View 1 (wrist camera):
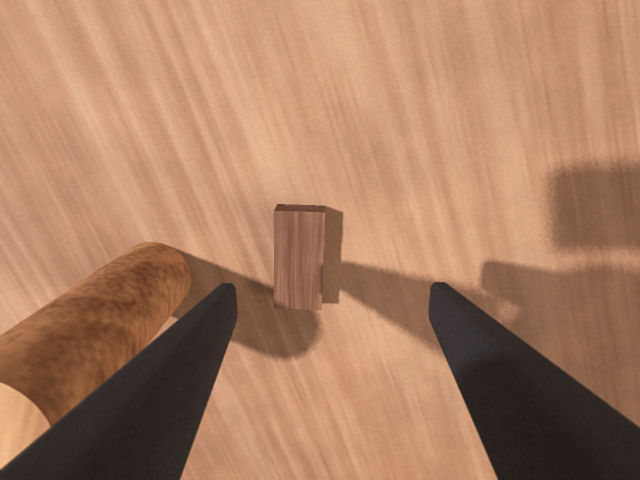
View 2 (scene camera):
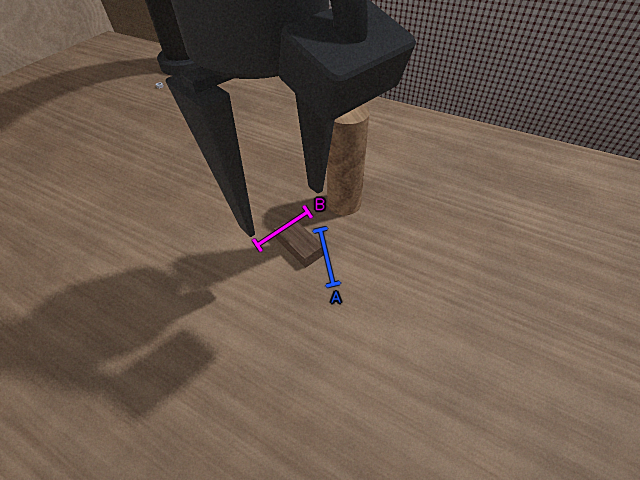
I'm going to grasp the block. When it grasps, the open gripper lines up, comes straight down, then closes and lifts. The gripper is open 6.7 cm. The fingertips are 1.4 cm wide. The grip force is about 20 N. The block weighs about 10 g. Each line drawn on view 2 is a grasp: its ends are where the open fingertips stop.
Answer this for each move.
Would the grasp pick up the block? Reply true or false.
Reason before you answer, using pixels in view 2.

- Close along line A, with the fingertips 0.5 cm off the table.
Open fingertips: (320, 229) and (333, 284)
Way in: clear.
The fingers overlap it by 0.9 cm from their tips.
They only catch its edge, so the first finger pushes it aside.
Answer: false
